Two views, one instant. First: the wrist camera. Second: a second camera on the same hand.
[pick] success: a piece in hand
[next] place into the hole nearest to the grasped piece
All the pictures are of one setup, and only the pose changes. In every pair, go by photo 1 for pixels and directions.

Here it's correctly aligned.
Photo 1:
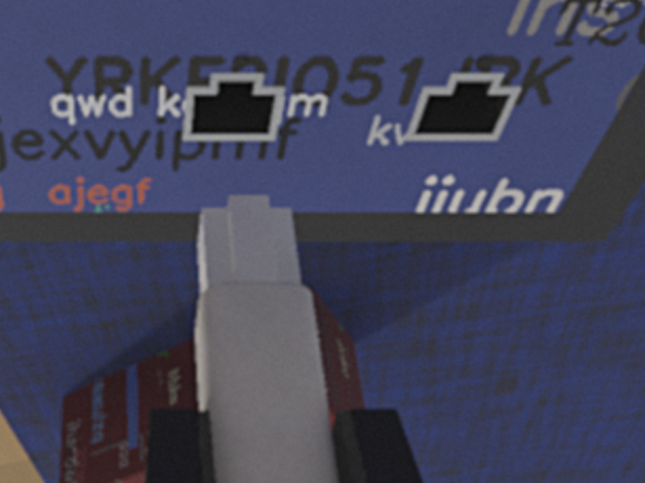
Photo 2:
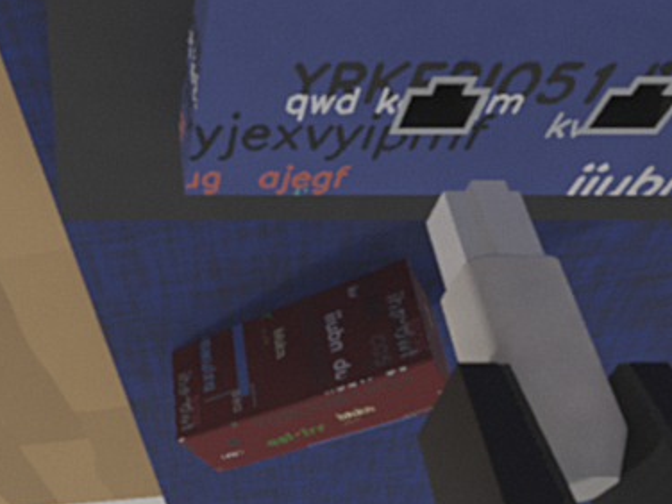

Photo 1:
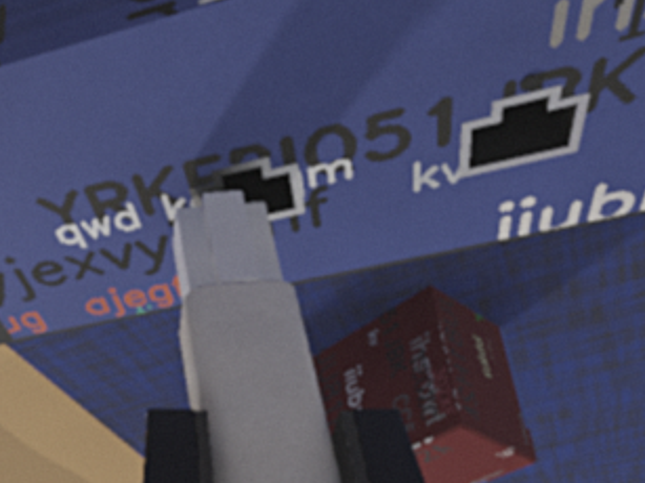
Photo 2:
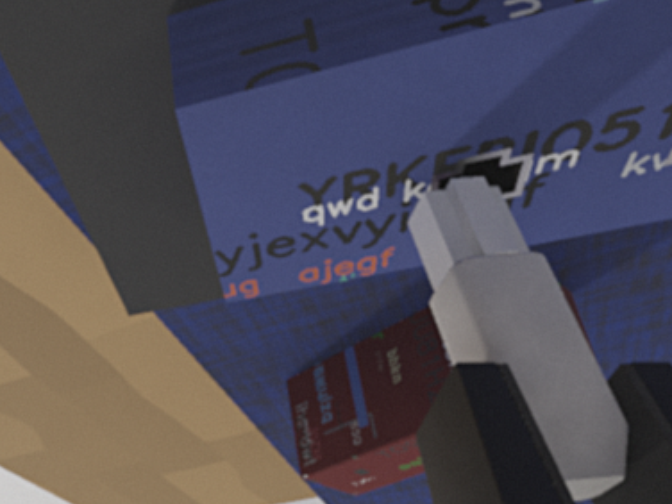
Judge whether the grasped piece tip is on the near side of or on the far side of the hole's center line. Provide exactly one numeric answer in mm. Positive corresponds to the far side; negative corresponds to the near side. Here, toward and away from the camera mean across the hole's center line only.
0.5

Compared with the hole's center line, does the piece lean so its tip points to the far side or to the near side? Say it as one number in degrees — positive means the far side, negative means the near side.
2
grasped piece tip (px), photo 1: [217, 222]
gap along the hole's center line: 2.5 mm

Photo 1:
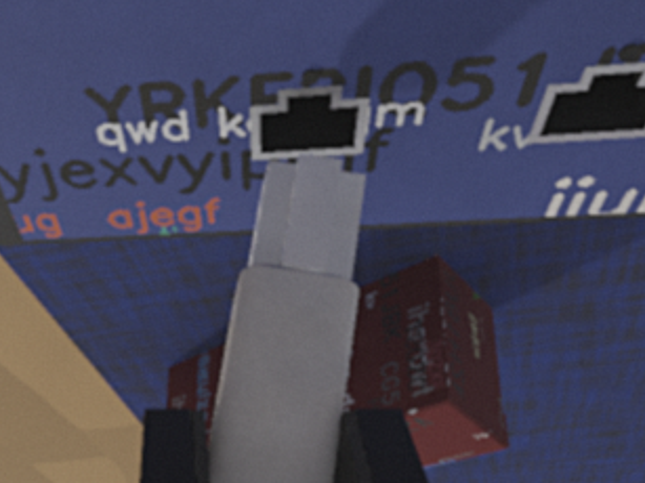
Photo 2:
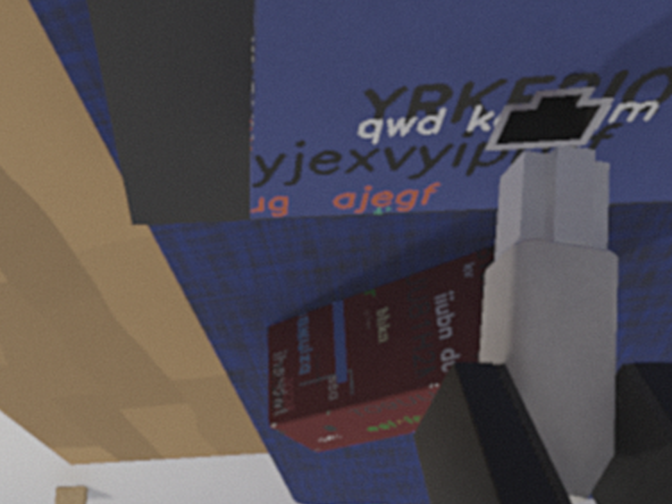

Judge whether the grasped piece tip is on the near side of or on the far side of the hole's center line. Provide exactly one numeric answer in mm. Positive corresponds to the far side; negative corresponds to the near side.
1.6

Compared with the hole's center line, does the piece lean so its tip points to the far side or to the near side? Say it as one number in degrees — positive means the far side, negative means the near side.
-6
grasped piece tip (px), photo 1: [312, 182]
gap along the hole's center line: 6.8 mm
